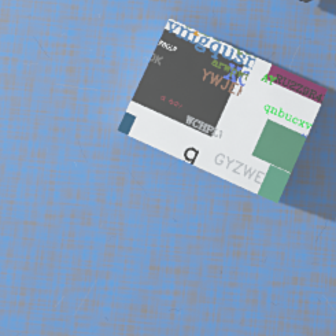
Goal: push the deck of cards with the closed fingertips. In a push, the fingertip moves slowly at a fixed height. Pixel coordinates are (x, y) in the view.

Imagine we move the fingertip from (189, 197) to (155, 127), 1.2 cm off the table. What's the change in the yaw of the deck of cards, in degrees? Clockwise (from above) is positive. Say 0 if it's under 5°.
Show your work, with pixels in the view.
In the view, it goes mostly up.
The center of mass is at (222, 110).
The push's line passes left of the center of mass.
Pushing up, left of the center of mass, turns it clockwise.
Answer: 17
